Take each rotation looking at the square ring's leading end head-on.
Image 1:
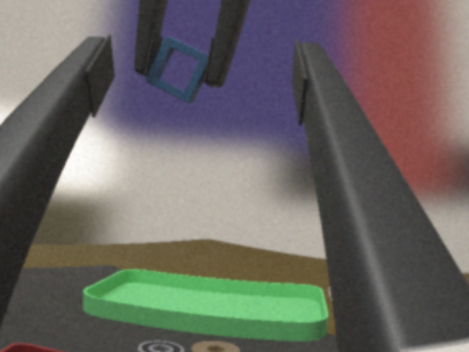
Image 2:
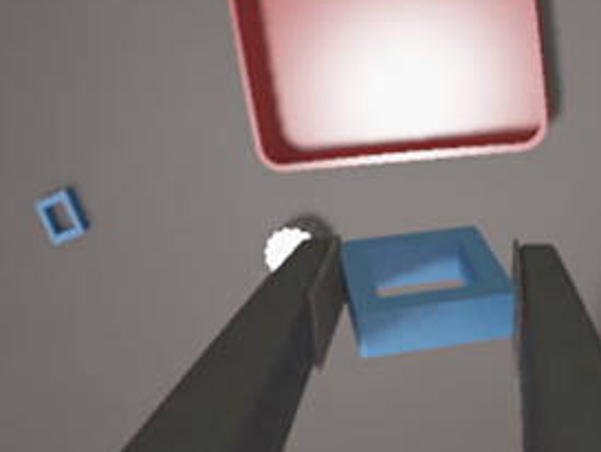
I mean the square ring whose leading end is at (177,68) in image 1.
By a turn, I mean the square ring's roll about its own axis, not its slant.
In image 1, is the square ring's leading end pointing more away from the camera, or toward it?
Toward

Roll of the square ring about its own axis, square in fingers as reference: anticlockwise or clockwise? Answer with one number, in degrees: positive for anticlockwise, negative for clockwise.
-16.8

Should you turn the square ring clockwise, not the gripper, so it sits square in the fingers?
No
